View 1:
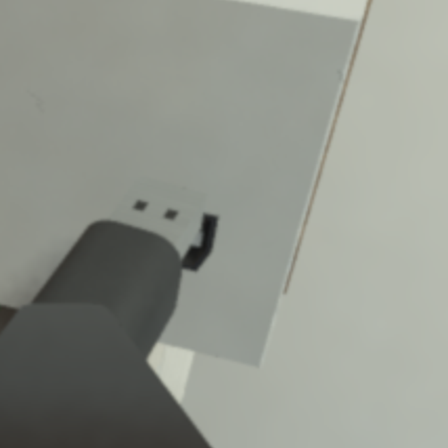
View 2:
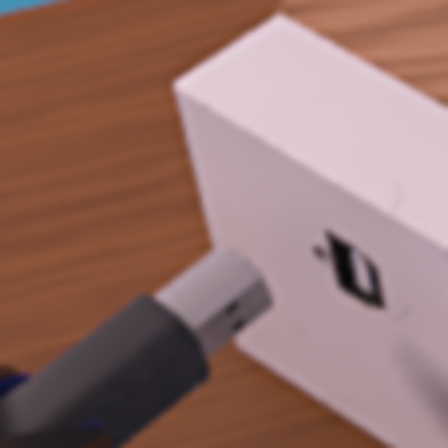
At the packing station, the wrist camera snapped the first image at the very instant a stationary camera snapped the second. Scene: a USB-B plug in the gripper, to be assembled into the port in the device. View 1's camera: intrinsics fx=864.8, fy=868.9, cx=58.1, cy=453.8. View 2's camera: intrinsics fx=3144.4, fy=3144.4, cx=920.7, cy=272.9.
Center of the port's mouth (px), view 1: (175, 237)
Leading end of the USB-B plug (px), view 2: (252, 276)
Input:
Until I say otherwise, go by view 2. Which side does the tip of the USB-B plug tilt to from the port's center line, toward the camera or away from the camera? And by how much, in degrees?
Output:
Toward, 6°
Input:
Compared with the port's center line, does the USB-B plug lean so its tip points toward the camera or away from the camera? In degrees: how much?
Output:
Toward, 6°
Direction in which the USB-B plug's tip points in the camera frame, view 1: [0.42, -0.69, 0.60]
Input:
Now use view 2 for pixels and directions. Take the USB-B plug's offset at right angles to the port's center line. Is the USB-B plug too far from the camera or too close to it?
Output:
Too far from the camera, by 6.8 mm.
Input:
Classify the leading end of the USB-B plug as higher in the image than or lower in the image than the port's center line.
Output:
Higher
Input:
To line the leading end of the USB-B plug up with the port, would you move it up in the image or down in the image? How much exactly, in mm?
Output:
Down, 7.3 mm
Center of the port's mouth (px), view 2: (356, 273)
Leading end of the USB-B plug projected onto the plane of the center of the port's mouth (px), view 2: (302, 240)
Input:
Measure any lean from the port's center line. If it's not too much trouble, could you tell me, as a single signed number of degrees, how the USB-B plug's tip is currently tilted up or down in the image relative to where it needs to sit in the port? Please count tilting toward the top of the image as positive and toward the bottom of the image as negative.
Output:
+2°
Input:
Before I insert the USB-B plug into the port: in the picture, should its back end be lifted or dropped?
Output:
Lifted
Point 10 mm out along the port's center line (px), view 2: (296, 317)
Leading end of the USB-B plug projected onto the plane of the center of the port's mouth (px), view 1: (186, 170)
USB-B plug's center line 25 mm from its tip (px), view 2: (94, 398)
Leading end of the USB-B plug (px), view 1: (169, 211)
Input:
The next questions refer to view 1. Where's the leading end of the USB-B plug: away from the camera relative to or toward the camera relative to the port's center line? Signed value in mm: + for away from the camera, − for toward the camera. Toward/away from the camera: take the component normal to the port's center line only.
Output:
-9.8
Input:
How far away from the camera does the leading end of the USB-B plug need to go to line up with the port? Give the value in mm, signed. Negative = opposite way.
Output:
+9.8
